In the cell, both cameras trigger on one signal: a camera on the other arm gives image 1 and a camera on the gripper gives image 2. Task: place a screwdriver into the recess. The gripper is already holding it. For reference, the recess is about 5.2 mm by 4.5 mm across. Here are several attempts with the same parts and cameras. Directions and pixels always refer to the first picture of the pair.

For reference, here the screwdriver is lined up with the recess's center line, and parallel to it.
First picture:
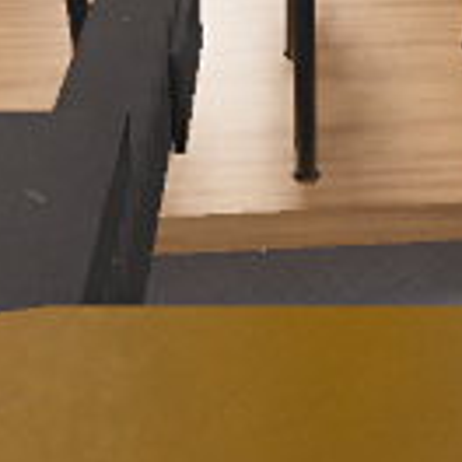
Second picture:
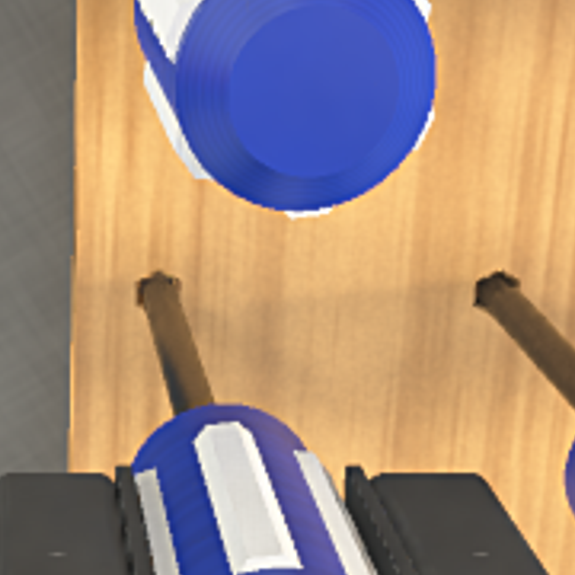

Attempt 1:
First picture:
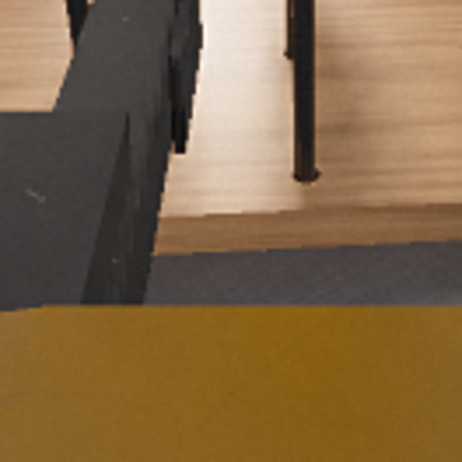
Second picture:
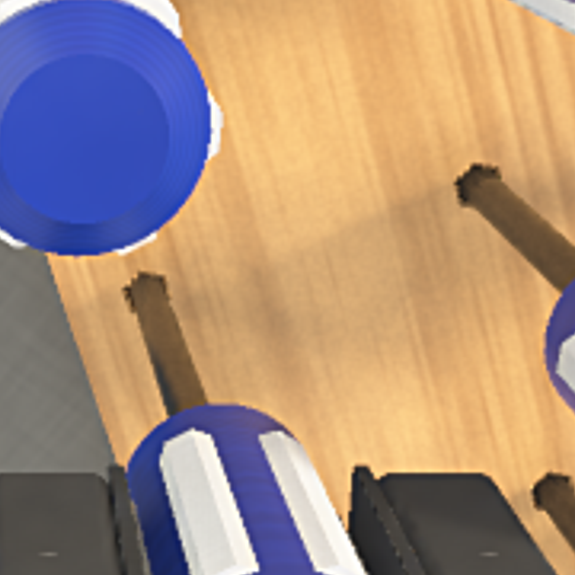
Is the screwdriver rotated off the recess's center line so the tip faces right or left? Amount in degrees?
0°
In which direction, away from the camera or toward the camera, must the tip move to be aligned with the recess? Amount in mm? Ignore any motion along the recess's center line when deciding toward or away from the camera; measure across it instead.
0.1 mm toward
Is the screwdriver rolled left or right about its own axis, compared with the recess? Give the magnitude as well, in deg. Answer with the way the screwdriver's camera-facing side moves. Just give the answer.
3° right
